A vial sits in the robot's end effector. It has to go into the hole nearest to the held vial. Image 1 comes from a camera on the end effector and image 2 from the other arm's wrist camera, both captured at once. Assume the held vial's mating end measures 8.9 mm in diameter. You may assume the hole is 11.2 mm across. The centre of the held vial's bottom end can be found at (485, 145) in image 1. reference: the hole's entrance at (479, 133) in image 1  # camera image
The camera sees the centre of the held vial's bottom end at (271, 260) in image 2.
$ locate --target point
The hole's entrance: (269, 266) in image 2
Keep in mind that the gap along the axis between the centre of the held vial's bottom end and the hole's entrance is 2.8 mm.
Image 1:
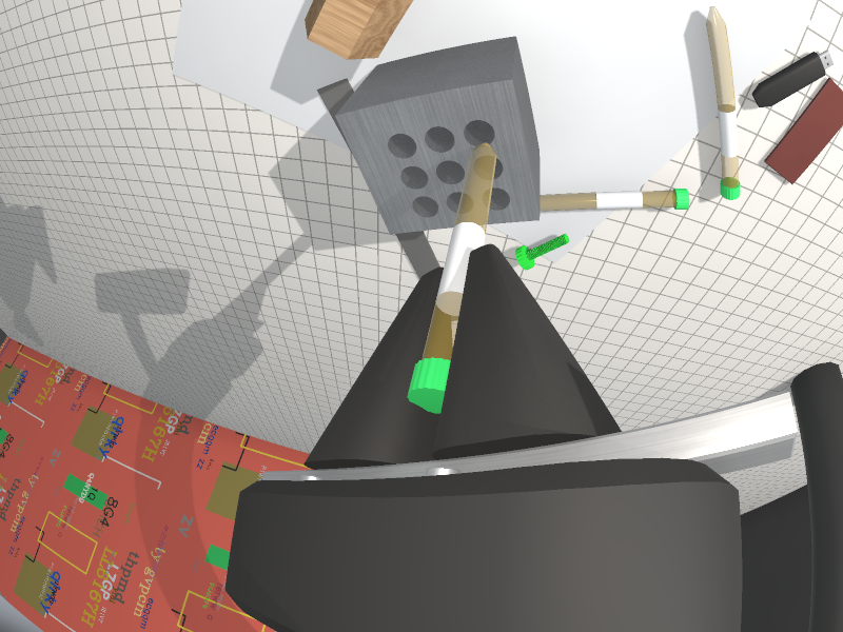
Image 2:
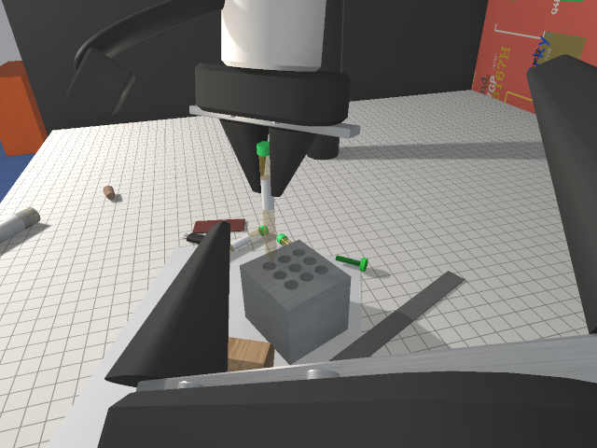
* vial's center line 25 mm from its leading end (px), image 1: (478, 184)
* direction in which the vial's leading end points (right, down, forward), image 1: [0.21, -0.77, 0.60]
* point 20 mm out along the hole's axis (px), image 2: (268, 245)
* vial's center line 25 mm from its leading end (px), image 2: (270, 234)
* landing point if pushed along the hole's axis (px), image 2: (271, 263)
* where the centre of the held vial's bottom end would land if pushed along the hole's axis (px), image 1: (486, 141)

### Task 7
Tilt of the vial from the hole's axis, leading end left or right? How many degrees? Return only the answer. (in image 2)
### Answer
0°

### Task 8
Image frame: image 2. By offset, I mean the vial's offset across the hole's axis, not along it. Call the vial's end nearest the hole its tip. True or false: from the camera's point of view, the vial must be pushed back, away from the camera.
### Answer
False

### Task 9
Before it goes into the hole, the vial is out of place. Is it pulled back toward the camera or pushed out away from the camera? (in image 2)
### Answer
Pushed out
